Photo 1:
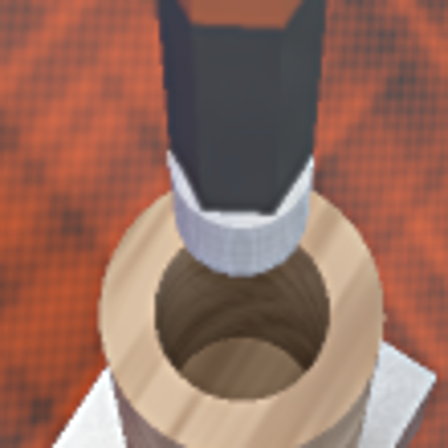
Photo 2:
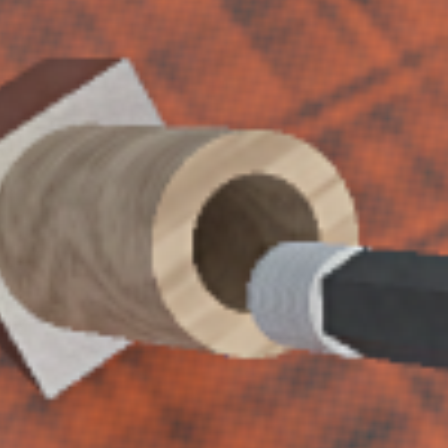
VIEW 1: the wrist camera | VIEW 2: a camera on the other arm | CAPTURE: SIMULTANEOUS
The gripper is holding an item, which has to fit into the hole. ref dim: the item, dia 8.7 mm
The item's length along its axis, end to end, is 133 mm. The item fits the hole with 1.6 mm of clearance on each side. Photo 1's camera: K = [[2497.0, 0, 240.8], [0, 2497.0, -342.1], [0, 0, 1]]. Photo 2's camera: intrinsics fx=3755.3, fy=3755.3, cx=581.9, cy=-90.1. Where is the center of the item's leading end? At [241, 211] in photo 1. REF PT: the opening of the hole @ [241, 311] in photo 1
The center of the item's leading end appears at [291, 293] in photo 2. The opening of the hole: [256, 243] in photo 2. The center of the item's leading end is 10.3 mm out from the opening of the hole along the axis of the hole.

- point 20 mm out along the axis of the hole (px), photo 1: [242, 233]
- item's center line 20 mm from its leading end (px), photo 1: [241, 117]
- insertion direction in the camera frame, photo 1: [0.00, 0.47, 0.88]
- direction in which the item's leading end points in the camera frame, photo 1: [0.00, 0.47, 0.88]
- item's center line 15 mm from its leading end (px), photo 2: [374, 303]
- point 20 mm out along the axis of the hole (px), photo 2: [363, 254]
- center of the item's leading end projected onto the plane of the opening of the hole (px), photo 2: [238, 287]
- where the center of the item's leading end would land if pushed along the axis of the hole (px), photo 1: [241, 252]
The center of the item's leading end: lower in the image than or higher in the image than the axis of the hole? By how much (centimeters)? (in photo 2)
0.4 cm lower
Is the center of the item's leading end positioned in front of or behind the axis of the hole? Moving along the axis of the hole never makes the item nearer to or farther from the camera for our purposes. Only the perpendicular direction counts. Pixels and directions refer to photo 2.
in front
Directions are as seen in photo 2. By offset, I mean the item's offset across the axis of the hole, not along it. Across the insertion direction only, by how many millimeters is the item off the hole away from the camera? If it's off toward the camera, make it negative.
-1 mm
